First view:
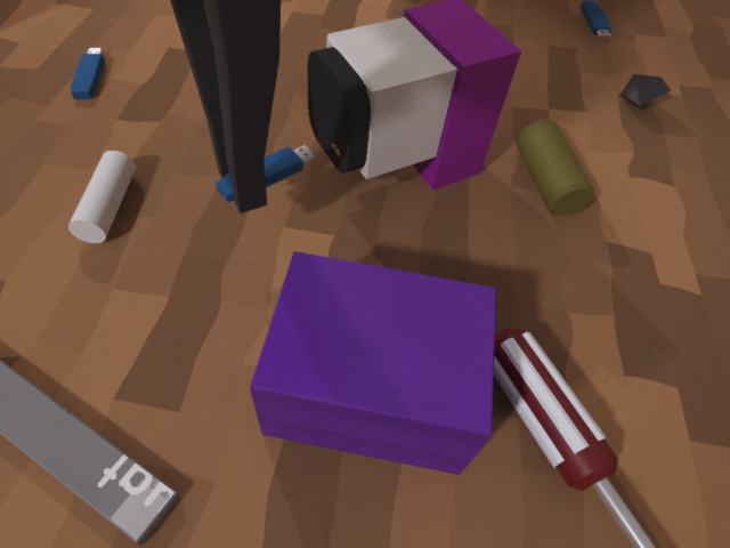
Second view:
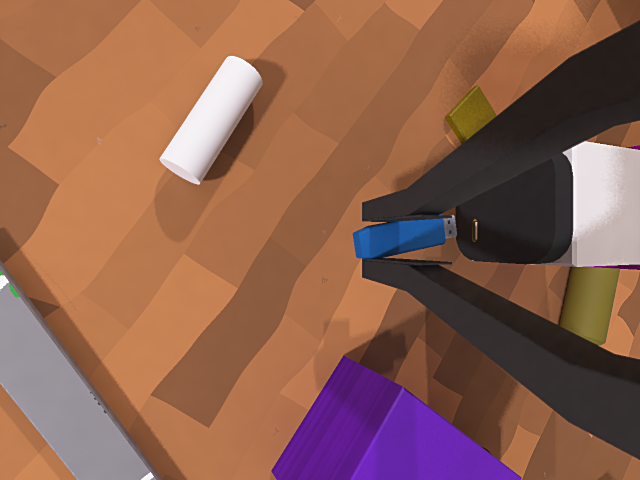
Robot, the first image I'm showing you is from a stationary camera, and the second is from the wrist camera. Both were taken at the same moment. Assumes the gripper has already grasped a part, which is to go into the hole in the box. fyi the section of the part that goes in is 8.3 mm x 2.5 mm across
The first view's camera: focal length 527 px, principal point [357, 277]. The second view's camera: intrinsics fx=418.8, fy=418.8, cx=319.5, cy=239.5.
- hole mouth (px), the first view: [335, 148]
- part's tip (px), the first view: [310, 151]
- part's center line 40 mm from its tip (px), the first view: [225, 190]
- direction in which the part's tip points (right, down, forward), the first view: [0.80, -0.47, 0.38]
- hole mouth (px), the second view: [474, 230]
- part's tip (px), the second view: [454, 225]
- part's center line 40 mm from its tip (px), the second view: [362, 244]
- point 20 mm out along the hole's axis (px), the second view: [433, 230]
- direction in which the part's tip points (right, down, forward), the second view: [0.90, -0.17, 0.41]
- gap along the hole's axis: 11.1 mm
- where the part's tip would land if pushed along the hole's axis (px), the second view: [476, 226]
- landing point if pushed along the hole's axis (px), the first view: [333, 144]

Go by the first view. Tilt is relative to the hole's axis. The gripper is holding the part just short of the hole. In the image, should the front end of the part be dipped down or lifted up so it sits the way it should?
down

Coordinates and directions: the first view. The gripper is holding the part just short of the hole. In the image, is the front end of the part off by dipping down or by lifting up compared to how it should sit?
up

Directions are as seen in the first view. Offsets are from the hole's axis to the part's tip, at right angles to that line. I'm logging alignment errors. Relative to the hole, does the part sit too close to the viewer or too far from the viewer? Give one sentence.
It sits too far from the viewer.

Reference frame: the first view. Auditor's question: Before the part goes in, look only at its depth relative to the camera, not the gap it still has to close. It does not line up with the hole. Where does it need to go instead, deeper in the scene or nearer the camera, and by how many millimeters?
Nearer the camera, 0.7 mm

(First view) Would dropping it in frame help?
Yes

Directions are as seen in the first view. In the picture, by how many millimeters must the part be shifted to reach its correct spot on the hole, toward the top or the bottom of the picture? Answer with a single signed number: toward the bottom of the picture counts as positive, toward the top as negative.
+1.7 mm

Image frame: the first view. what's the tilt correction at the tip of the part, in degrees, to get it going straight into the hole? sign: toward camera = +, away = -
+6°

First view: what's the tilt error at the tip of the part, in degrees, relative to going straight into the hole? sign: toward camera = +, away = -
-6°

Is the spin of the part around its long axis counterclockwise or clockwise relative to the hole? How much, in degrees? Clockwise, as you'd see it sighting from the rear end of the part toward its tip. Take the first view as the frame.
0°

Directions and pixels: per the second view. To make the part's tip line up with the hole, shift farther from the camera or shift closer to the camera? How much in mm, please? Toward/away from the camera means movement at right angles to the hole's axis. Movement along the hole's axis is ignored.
farther, 0.7 mm

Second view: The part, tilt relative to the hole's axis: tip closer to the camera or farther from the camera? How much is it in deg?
closer, 1°
